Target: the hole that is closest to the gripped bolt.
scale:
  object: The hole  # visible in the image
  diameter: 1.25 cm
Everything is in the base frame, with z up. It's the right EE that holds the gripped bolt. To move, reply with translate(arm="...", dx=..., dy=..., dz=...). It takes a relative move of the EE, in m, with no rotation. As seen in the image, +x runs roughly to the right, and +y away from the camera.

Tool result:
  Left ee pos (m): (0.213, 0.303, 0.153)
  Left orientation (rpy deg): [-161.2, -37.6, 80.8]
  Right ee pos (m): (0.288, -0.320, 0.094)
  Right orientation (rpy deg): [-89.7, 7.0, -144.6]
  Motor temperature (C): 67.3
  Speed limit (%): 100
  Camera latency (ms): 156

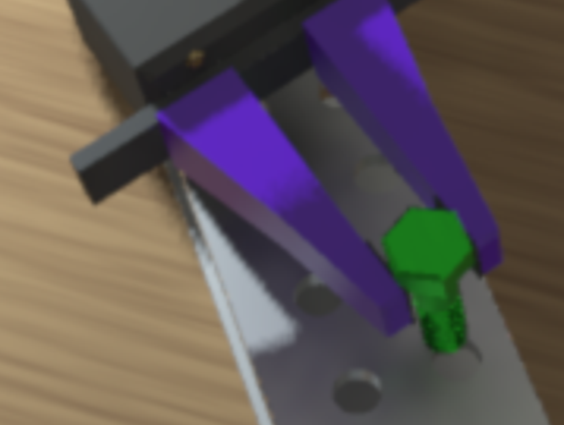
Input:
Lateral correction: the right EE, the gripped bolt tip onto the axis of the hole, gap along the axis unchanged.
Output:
translate(arm="right", dx=0.003, dy=-0.004, dz=0.000)
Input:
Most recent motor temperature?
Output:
67.3 C
